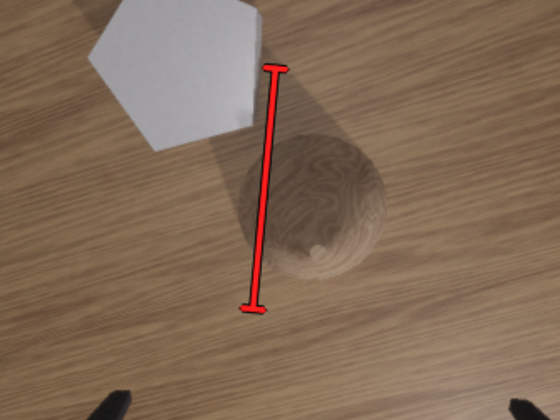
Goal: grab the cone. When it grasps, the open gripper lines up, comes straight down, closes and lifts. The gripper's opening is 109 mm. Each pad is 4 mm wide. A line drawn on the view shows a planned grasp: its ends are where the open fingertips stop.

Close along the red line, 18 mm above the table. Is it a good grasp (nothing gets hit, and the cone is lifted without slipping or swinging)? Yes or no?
No
